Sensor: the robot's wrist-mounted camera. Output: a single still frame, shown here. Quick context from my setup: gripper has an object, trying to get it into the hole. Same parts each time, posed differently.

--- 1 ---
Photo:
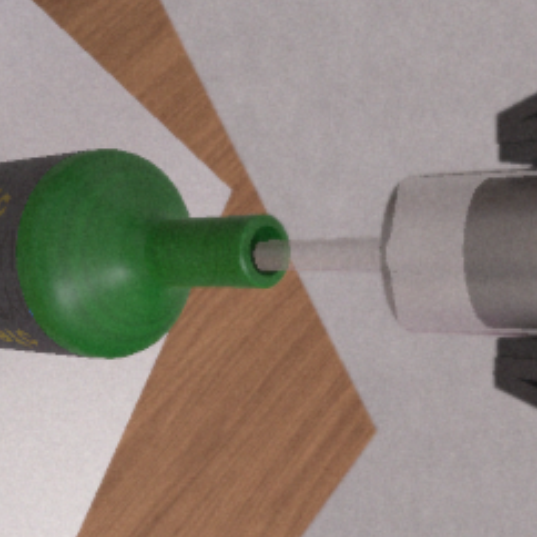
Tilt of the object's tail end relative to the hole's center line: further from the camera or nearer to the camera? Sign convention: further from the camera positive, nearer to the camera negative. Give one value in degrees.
+10

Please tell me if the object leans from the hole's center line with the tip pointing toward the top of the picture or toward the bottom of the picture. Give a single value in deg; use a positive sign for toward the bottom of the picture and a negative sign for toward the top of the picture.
0

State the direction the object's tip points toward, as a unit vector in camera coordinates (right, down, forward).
[-0.76, 0.01, 0.65]

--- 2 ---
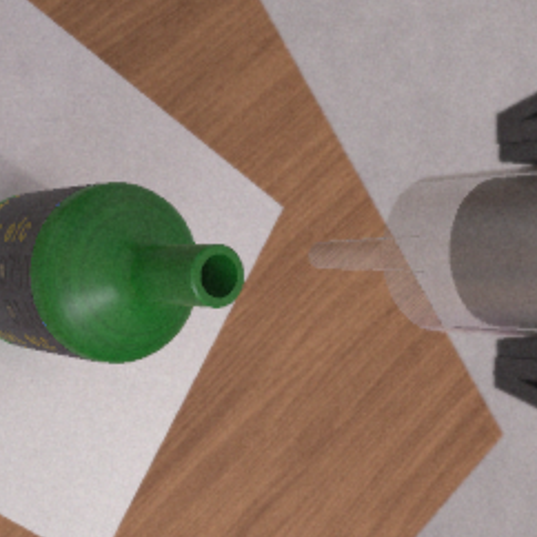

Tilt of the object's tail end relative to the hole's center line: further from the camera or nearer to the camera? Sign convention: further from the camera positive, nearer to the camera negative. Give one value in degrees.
+3

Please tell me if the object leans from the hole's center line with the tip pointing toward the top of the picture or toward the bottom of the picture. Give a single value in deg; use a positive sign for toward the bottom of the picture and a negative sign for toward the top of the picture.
+1

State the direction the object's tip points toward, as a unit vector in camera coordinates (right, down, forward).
[-0.51, 0.01, 0.86]

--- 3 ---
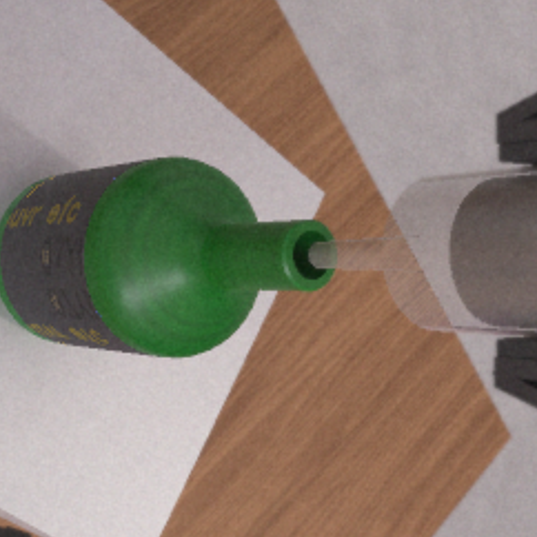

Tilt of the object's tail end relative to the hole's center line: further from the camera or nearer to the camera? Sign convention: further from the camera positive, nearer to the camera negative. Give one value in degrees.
0

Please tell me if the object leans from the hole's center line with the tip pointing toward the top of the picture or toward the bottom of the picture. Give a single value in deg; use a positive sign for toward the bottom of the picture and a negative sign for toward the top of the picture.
0

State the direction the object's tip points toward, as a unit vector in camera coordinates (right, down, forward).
[-0.51, 0.01, 0.86]

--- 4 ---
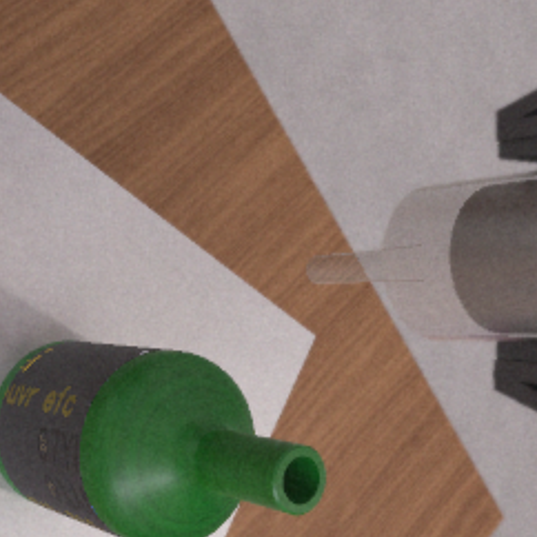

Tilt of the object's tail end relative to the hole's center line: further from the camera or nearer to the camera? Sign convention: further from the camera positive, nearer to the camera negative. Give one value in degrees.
0

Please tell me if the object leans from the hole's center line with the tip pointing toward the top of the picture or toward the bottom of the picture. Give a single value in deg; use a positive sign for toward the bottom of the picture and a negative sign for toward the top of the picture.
+2

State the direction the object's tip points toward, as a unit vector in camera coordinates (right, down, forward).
[-0.53, 0.05, 0.85]

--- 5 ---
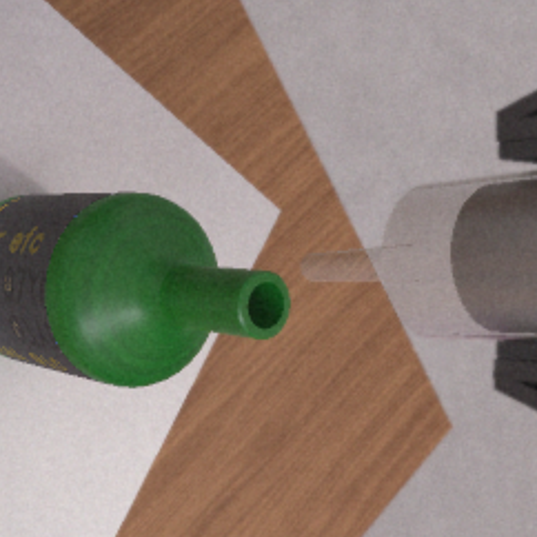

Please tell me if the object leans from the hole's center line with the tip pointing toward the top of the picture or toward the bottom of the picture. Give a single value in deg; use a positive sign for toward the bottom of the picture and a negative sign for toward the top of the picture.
+5

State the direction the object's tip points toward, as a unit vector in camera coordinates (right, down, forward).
[-0.55, 0.04, 0.83]

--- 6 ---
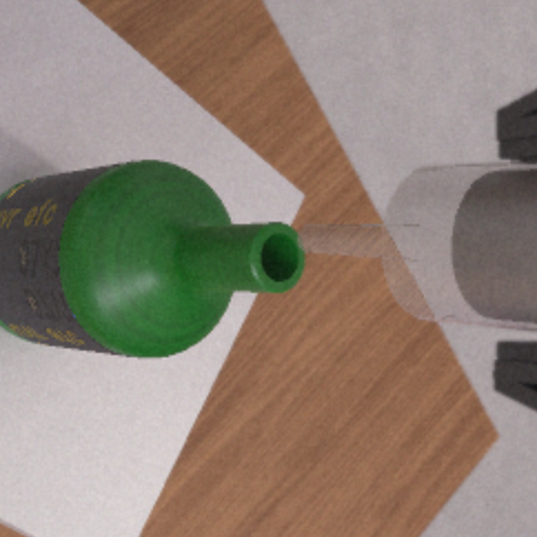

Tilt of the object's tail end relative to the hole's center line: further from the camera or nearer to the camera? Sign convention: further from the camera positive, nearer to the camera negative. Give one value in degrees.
+3

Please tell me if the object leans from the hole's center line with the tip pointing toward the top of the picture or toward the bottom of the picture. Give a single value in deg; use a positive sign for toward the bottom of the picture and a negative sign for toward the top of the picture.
-3

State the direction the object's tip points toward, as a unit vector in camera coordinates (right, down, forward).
[-0.57, -0.04, 0.82]

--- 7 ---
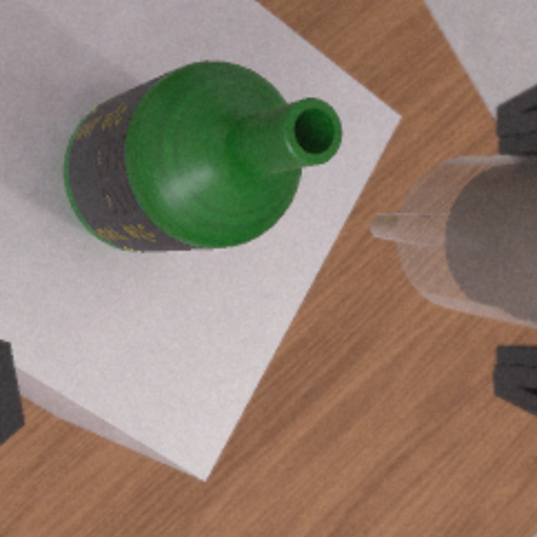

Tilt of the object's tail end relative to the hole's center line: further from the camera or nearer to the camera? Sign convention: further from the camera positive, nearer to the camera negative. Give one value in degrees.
-7

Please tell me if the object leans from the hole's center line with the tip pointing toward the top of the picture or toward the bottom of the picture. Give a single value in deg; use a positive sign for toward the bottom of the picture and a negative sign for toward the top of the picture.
-4

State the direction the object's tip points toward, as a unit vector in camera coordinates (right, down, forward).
[-0.24, -0.08, 0.97]

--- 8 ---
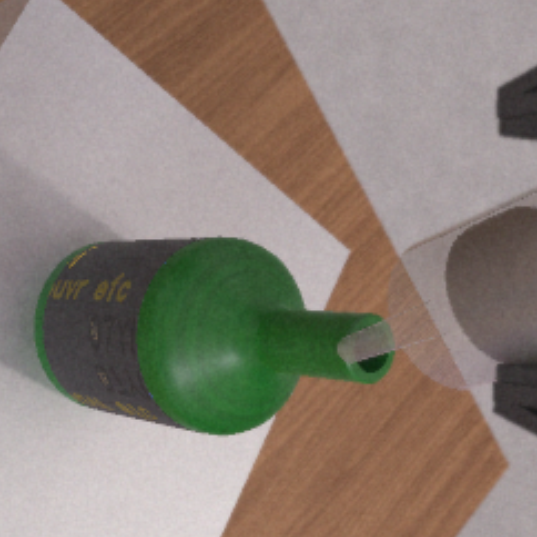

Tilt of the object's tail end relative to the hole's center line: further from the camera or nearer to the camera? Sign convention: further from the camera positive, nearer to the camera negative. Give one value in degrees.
-10

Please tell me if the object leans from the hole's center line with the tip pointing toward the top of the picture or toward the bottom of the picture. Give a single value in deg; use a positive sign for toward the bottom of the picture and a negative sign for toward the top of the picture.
+15

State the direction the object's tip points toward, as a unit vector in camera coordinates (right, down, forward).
[-0.39, 0.29, 0.87]
